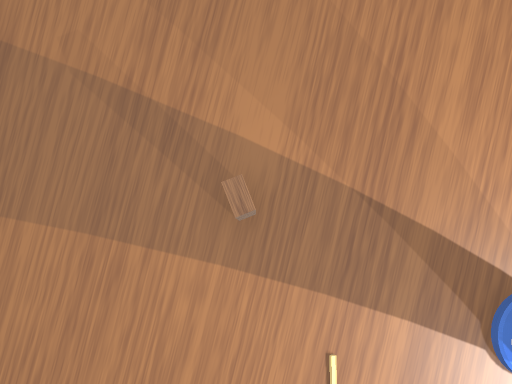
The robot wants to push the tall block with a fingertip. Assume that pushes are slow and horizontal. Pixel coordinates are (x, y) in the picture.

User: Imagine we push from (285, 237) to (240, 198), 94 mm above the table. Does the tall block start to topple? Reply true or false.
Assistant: true
